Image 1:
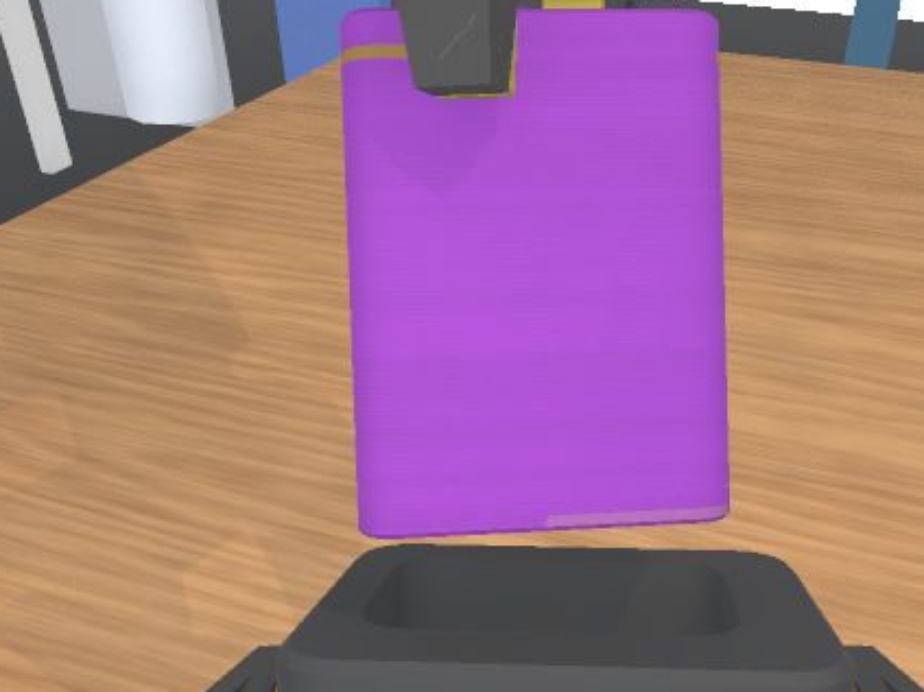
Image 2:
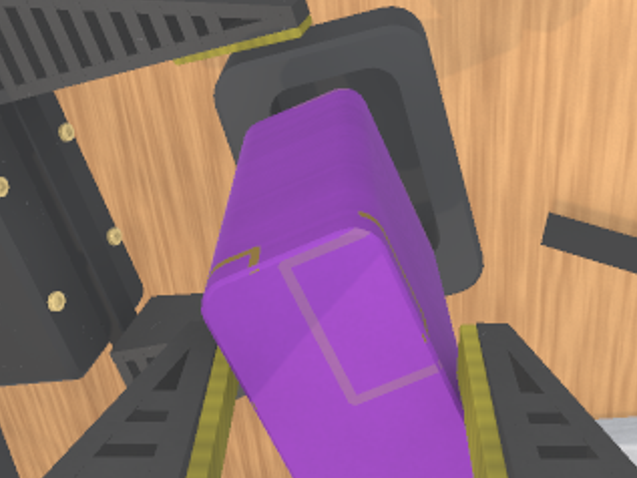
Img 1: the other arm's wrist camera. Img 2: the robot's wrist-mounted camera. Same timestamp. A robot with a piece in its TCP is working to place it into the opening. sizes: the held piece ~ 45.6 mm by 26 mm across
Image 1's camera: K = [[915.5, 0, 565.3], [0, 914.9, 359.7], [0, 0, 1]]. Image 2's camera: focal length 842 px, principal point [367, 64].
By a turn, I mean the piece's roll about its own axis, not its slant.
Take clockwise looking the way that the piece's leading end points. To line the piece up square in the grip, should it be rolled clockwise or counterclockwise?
clockwise
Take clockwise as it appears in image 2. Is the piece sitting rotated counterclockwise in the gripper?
yes
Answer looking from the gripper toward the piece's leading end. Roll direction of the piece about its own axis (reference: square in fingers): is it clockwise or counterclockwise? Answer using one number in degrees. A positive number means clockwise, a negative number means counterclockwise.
-24.3
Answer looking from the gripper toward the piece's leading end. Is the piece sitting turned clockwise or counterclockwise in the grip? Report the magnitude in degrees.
24.3° counterclockwise
